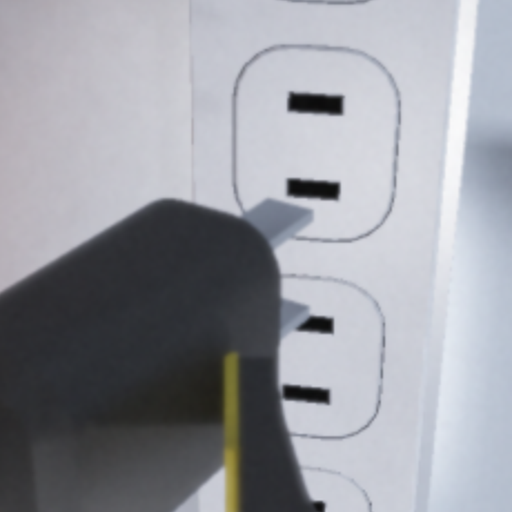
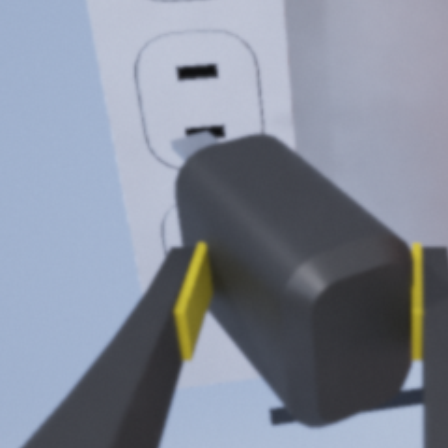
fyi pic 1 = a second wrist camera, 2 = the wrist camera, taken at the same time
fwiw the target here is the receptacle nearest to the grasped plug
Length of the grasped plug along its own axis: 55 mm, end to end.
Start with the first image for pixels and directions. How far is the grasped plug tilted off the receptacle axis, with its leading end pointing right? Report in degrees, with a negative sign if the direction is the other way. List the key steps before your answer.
Leading end at [290, 256]
50 mm back along its center line: [16, 461]
If it were straight, that would be at [199, 509]
The difference has a component of 192.0 px left
At about 11.03 px/mm, that's 192.0 / 11.03 = 17.4 mm
Its back end leans asin(17.4 / 50) = 20° that way, so its leading end points right
Answer: 20
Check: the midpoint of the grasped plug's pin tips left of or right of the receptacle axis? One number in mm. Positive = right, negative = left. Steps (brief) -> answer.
Leading end at [290, 256], receptacle at [314, 147]
Gap along the axis ≈ 32.0 mm
Pushed straight in, it lands at [327, 154]
Its miss has a component of 14.7 px right
Scale that way ≈ 7.17 px/mm
Offset = 14.7 / 7.17 = 2.1 mm
Answer: 2.1
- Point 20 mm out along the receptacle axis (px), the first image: [291, 207]
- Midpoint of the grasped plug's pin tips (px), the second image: [193, 174]
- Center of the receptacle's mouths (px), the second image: [201, 103]
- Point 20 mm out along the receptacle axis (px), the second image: [204, 147]
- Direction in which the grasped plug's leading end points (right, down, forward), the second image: [-0.54, -0.45, 0.71]
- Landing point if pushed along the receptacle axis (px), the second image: [191, 99]
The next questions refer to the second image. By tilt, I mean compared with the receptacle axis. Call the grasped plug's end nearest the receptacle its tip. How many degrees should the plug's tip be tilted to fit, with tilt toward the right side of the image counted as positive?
21°
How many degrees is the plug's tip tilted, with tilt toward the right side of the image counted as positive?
-21°
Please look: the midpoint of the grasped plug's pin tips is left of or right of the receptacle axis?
Left
